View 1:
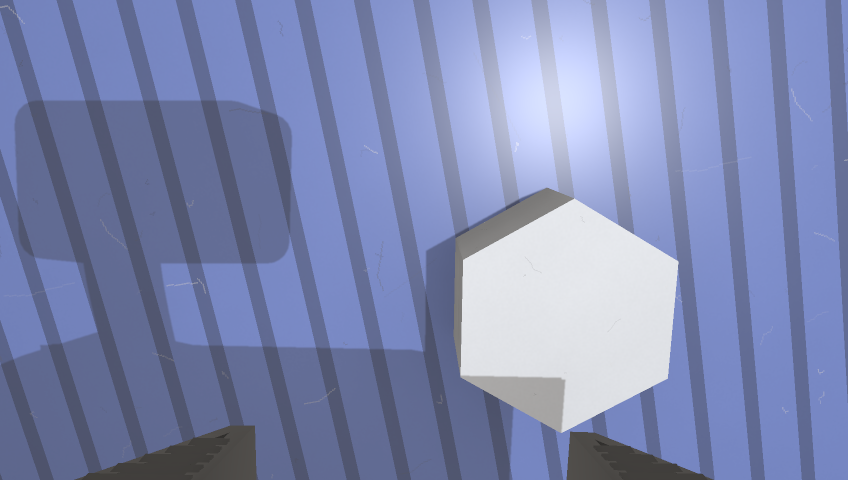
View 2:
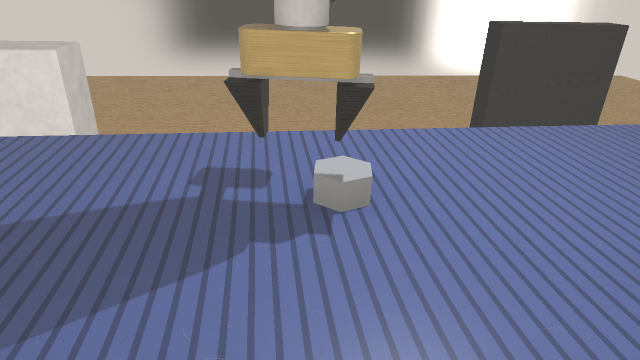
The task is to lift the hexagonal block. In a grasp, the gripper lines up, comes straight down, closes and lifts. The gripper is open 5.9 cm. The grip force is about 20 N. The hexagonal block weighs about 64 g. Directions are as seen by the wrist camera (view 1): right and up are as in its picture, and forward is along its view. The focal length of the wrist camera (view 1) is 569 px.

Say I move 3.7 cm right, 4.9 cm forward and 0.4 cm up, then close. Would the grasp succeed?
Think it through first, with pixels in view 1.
Open fingertips: [441, 381] and [655, 385]
Their height above the table: 1.8 cm
Way in: clear.
The fingers overlap it by 1.2 cm from their tips.
Width at the pads: 5.1 cm
Once gripped, the pads press on it head-on.
Weight: about 64 g
Center of mass: [553, 303], 2.1 cm horizontally from the middle of where it's gripped
The pads can hold that.
Answer: Yes.
